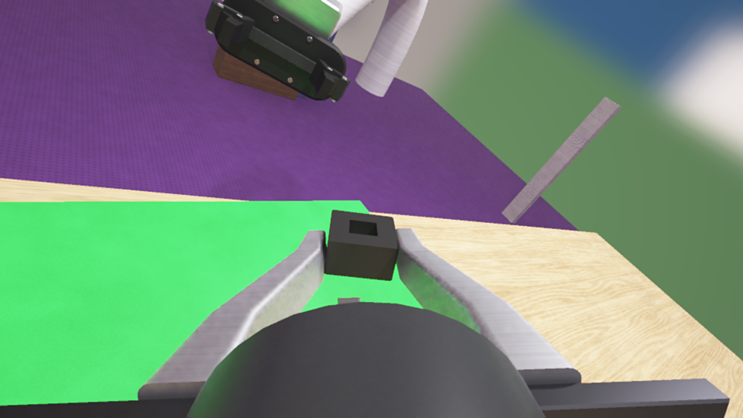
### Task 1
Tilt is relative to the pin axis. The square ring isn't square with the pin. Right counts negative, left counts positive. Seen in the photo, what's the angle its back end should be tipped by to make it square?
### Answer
10°
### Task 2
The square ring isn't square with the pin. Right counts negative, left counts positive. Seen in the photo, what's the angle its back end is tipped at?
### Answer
-10°
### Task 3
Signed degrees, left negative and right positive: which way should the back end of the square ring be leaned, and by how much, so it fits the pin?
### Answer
-10°
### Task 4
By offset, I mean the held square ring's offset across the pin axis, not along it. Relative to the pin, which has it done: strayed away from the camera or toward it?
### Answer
away
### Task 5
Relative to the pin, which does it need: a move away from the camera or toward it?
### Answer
toward
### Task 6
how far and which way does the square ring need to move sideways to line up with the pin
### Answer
5 mm left
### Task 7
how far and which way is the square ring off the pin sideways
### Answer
5 mm right
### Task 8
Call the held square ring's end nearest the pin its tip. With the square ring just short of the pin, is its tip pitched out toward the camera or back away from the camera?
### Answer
Out toward the camera
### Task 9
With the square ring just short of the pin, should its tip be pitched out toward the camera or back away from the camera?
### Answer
Back away from the camera
